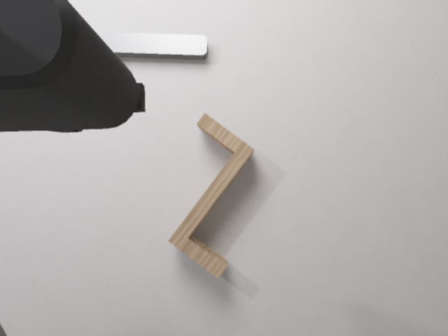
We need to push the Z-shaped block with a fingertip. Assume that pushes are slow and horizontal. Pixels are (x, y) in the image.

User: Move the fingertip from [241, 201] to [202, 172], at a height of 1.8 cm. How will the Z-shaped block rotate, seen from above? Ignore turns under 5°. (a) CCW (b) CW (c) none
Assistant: a
